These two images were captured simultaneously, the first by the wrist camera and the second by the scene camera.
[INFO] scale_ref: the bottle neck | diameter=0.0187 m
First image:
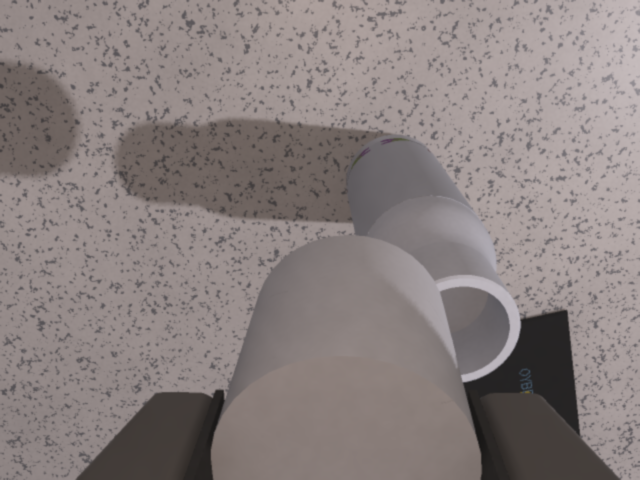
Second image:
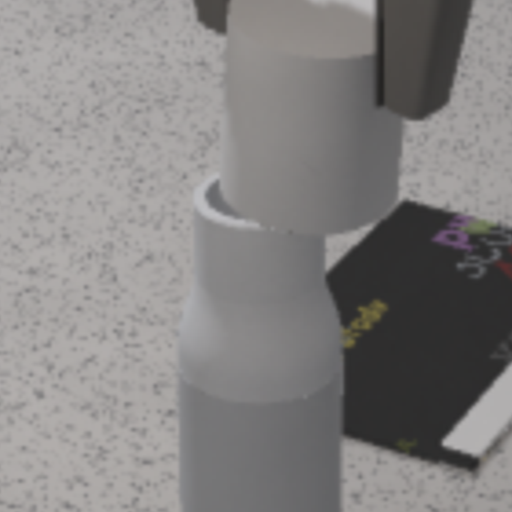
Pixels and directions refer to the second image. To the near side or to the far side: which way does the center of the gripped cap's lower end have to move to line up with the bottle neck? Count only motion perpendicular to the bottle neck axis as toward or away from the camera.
Far side
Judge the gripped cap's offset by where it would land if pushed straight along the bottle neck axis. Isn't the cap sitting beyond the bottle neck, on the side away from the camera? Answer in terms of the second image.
No
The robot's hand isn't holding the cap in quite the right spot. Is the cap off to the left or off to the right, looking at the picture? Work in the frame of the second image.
It's off to the right.
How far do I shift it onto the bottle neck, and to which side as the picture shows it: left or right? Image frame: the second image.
6.8 mm to the left
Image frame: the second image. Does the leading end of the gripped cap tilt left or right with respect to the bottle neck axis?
Left
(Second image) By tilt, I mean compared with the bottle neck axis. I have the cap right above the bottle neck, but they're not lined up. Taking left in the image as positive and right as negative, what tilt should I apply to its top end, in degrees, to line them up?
3°
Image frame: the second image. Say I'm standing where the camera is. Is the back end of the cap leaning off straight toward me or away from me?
Toward
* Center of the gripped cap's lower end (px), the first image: (349, 321)
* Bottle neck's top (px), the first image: (458, 332)
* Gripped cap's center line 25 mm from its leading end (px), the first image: (344, 459)
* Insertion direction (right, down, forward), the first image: [-0.03, -0.39, 0.92]
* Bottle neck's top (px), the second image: (259, 194)
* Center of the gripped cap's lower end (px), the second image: (308, 187)
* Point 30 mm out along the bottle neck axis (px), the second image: (258, 1)
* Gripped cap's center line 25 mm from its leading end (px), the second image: (320, 22)
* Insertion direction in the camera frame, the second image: [-0.02, 0.90, 0.44]
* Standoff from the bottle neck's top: 10.8 mm
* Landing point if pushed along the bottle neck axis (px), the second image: (308, 257)
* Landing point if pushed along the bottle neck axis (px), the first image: (344, 282)
